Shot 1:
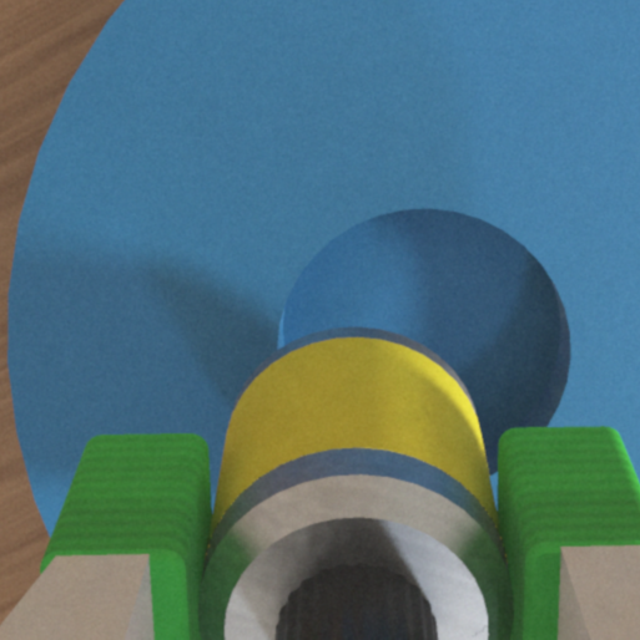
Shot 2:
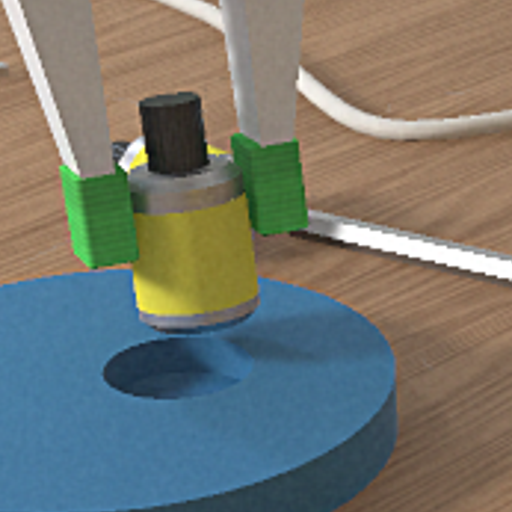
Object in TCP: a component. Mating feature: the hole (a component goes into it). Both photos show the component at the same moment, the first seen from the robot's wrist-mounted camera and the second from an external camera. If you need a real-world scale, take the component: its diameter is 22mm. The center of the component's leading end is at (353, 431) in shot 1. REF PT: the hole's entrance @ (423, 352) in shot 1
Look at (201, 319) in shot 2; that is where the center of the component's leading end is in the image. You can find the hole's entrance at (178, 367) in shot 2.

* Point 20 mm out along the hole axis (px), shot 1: (432, 430)
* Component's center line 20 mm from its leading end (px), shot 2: (185, 212)
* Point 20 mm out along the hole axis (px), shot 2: (168, 263)
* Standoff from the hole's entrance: 6.0 mm
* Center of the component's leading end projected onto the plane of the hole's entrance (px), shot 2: (204, 349)
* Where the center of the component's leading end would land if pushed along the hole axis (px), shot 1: (354, 408)
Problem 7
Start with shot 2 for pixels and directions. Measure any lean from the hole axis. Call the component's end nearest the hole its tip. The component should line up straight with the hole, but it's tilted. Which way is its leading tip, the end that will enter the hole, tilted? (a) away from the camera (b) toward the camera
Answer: b
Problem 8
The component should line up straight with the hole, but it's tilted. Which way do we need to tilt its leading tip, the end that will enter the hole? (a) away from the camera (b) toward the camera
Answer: a
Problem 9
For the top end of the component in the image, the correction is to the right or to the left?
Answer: right
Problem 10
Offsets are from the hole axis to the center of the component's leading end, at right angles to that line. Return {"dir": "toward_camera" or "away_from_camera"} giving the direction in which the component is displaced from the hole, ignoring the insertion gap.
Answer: {"dir": "away_from_camera"}
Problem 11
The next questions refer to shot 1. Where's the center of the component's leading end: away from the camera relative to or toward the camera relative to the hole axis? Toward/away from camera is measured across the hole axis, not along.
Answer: Away
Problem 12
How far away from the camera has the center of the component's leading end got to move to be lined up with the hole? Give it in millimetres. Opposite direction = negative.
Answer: -5.3
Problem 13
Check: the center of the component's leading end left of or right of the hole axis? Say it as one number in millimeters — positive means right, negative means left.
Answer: -6.5
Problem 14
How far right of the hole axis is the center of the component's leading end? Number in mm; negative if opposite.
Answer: -6.5
